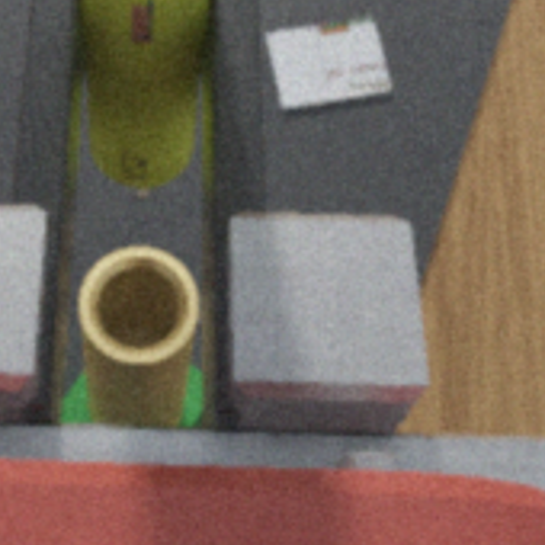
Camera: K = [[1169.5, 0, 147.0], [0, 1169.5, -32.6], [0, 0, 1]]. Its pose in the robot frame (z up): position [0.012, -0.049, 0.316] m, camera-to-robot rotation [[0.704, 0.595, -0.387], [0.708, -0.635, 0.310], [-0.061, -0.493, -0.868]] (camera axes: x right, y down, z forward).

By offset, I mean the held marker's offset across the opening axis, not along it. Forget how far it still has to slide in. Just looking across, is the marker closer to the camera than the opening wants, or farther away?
closer
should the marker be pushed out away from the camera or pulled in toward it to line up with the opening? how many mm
pushed out away from the camera, 14 mm
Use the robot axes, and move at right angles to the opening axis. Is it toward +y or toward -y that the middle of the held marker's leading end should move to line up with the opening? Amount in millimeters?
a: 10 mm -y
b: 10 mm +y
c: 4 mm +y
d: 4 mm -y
b
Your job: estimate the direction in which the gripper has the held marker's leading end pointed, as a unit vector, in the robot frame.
[0.03, -0.14, -0.99]
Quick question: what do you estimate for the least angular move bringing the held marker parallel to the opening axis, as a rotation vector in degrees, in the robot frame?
[0, 0, 0]
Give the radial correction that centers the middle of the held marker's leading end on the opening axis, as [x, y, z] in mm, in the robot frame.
[-9.2, 9.9, -1.6]
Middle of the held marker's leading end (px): x=140, y=196
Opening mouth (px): x=139, y=303
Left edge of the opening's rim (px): x=96, y=302
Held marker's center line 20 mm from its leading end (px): x=142, y=126
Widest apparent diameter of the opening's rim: 85 px
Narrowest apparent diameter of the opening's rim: 82 px
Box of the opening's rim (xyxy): [96, 263, 181, 346]
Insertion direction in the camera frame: [-0.02, 0.59, 0.81]
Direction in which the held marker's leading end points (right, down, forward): [-0.01, 0.59, 0.81]
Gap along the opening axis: 77 mm
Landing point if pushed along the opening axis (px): x=135, y=373
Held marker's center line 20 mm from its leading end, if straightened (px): x=142, y=126
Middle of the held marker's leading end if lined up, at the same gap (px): x=144, y=109
